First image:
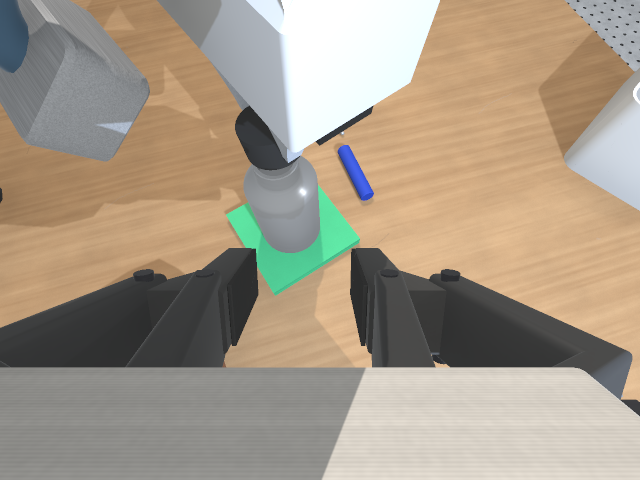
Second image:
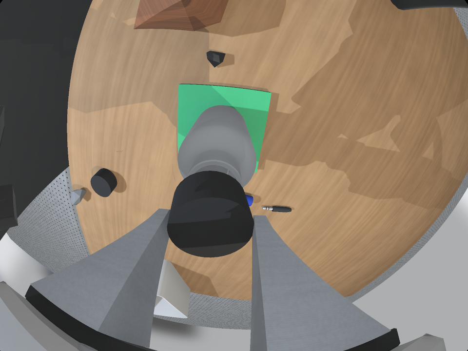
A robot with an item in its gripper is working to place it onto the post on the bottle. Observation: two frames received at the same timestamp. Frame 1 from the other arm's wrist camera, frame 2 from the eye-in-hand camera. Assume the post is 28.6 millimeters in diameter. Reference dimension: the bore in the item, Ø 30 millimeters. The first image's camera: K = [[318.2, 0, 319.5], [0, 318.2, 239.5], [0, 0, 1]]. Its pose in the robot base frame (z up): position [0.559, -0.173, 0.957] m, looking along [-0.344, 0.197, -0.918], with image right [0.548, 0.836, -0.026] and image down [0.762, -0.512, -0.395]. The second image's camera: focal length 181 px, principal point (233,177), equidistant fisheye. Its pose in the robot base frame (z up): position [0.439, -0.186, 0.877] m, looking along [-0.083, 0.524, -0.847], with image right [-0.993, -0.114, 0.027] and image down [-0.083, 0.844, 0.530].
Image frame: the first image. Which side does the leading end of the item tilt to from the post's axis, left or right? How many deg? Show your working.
Leading end at (275,146)
10 mm back along its center line: (271,133)
If it were straight, that would be at (272,134)
The difference has a component of 1.4 px left
At about 1.86 px/mm, that's 1.4 / 1.86 = 0.8 mm
Its rear end leans asin(0.8 / 10) = 5° that way, so its leading end points right
=> right, 5 degrees

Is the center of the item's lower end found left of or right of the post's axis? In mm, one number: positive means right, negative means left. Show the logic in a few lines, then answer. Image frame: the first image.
Leading end at (275,146), post at (274,159)
Gap along the axis ≈ 11.6 mm
Pushed straight on, it lands at (278,159)
Its miss has a component of 3.6 px right
Scale that way ≈ 1.67 px/mm
Offset = 3.6 / 1.67 = 2.2 mm
=> 2.2

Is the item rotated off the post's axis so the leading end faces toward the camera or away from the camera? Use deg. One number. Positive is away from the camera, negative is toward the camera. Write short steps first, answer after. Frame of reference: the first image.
Leading end at (275,146)
10 mm back along its center line: (271,133)
If it were straight, that would be at (272,134)
The difference has a component of 1.2 px away from the camera
At about 1.45 px/mm, that's 1.2 / 1.45 = 0.8 mm
Its rear end leans asin(0.8 / 10) = 5° that way, so its leading end points toward the camera
=> -5
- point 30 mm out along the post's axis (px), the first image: (265,123)
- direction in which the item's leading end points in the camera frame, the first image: [0.12, 0.45, 0.89]
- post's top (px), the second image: (214,185)
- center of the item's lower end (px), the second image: (209,202)
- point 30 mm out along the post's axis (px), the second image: (209,230)
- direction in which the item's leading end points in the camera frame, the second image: [-0.13, -0.50, 0.86]
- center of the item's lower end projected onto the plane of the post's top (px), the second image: (211,188)

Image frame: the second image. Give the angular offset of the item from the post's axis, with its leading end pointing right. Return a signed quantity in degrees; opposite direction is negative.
-6

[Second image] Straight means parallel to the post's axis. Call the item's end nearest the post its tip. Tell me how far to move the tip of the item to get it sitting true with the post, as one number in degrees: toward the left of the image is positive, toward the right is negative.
-6°
